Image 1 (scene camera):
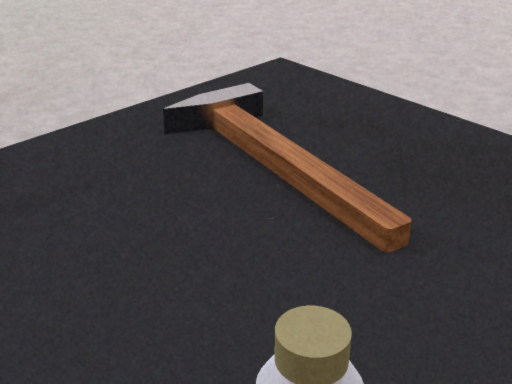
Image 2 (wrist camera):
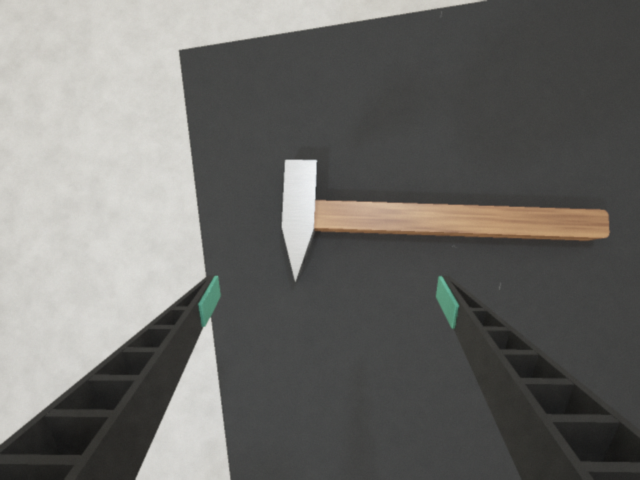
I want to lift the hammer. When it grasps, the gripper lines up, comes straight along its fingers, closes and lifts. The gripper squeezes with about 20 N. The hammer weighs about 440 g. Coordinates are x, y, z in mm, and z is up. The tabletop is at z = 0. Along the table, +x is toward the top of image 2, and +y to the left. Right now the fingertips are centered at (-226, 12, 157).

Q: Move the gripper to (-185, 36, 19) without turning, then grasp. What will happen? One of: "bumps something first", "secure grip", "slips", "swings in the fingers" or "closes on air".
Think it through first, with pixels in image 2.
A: Open fingertips: (241, 234) and (355, 234)
Their height above the table: 19 mm
Way in: clear.
The fingers overlap it by 10 mm from their tips.
Width at the pads: 24 mm
Once gripped, the pads press on it about 10° from head-on.
Weight: about 440 g
Center of mass: (321, 212)
The pads can hold that.
Answer: secure grip

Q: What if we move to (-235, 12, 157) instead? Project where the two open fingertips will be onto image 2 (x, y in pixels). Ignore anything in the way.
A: (218, 307) and (437, 308)

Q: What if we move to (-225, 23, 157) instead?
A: (194, 282) and (411, 282)

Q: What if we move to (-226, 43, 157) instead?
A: (149, 285) and (365, 286)
